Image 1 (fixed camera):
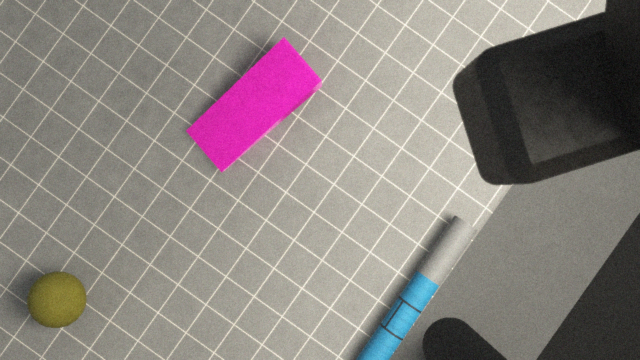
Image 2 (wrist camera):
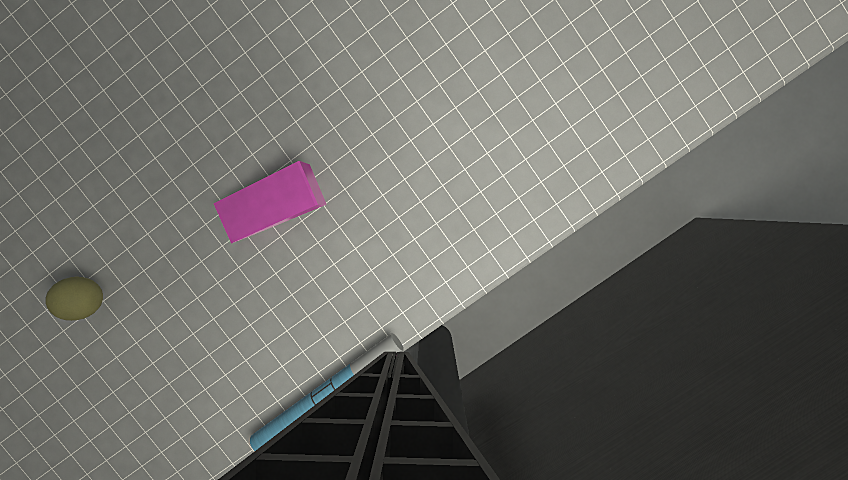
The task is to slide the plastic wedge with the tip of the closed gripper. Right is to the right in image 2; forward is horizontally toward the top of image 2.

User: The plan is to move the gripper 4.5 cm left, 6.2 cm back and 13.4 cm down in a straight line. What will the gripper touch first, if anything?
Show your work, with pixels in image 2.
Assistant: Path of the gripper's tip: [396, 372] to [348, 378]
Height above the table: 17.3 cm to 3.8 cm
Nothing is in the way.
Answer: Nothing
